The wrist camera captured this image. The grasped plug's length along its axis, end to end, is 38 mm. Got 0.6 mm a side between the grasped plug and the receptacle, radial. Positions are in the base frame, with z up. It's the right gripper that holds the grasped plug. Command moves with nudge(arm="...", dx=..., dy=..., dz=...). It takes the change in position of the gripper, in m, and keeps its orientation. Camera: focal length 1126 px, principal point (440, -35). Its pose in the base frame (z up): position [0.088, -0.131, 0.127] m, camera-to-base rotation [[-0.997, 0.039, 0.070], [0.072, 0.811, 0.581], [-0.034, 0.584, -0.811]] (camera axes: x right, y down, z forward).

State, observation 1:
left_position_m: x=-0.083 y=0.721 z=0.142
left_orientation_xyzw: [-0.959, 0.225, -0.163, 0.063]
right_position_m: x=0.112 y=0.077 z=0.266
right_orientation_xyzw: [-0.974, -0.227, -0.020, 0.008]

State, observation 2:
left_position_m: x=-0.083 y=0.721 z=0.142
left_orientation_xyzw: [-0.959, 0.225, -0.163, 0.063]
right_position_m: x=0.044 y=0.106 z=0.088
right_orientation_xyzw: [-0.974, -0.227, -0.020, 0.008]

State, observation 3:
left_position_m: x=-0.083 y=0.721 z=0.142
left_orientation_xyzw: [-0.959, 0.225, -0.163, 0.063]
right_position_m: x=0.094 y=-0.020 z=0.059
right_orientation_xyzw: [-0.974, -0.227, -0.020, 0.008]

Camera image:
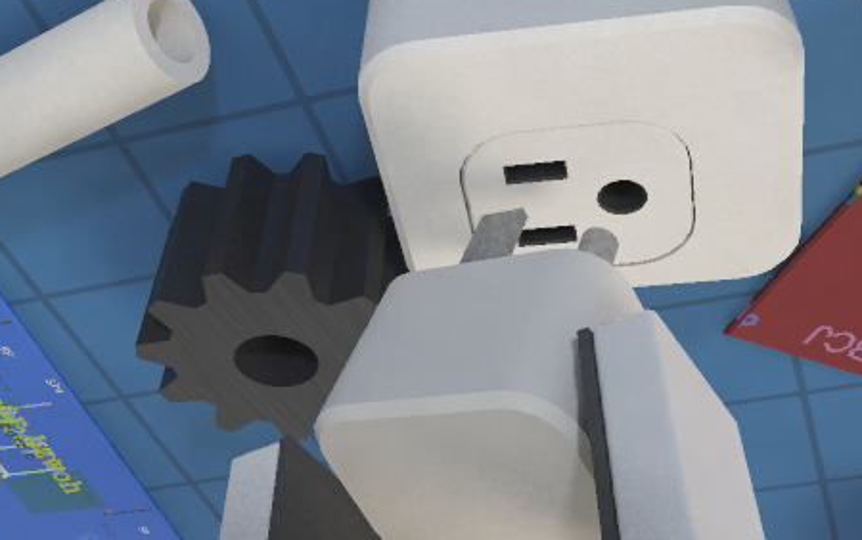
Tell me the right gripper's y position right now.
-0.020
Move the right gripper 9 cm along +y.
nudge(arm="right", dx=0.000, dy=0.090, dz=0.000)
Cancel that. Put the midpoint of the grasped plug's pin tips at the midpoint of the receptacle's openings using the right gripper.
nudge(arm="right", dx=-0.003, dy=0.001, dz=-0.008)
